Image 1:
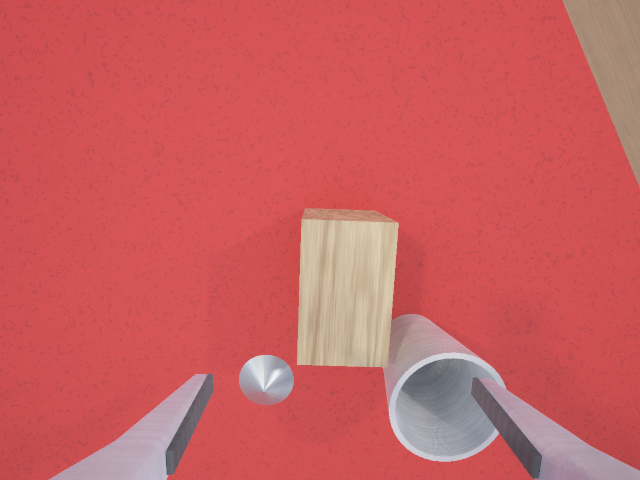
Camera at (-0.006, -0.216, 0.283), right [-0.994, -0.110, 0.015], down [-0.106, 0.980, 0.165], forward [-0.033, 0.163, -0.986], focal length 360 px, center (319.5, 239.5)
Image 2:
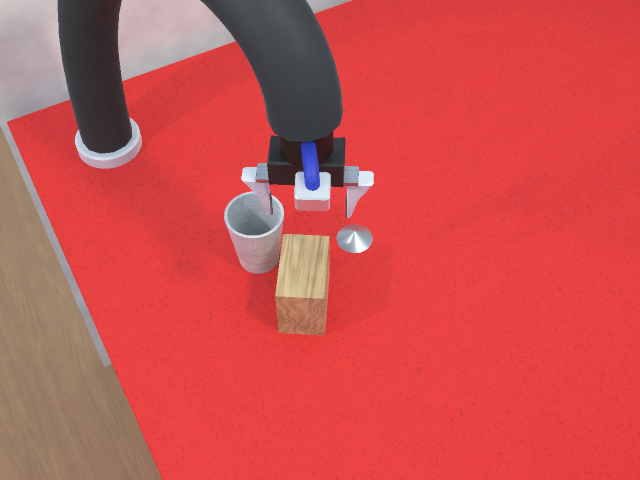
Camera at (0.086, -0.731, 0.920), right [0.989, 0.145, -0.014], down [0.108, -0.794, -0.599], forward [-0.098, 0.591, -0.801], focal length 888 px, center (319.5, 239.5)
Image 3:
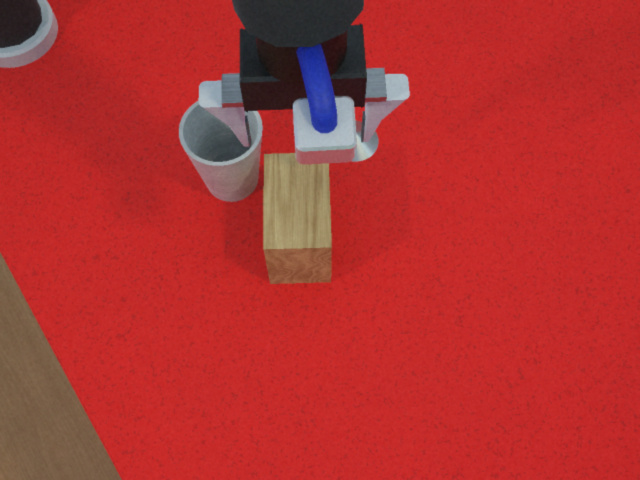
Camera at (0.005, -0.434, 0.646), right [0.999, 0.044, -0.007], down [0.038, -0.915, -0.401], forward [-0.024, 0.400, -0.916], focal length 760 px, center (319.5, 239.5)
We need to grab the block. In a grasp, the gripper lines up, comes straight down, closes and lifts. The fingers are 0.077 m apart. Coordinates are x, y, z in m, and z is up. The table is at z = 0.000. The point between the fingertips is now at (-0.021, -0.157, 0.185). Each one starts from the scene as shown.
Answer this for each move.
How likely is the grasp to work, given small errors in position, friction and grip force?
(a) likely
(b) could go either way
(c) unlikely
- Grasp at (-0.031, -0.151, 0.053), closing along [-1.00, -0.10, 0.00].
a
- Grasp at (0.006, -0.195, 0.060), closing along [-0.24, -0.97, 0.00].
c
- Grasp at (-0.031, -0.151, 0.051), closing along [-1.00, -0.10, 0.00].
a
